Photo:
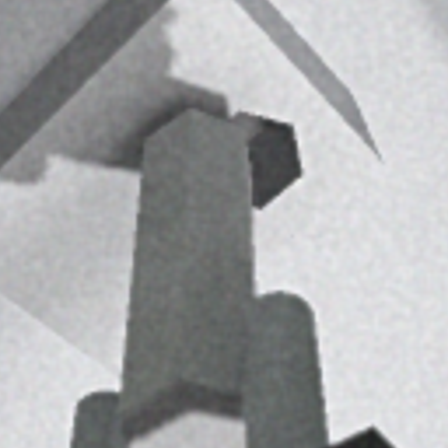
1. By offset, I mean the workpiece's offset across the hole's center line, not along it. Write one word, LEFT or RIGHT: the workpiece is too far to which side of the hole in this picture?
LEFT
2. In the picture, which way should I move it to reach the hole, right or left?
right
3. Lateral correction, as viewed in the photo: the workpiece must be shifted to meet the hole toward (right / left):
Right
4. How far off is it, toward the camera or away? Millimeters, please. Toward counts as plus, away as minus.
+8 mm
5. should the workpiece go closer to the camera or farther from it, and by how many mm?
farther from the camera, 8 mm
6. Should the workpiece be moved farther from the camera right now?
Yes
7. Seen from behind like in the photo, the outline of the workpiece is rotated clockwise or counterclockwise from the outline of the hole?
clockwise
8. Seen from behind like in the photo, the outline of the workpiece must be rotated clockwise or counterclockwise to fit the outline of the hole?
counterclockwise
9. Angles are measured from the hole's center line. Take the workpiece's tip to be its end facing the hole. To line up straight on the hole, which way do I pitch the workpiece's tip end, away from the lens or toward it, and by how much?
Away from the lens, 4.0°
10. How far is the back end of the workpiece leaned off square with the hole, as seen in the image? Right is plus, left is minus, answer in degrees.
-4.9°
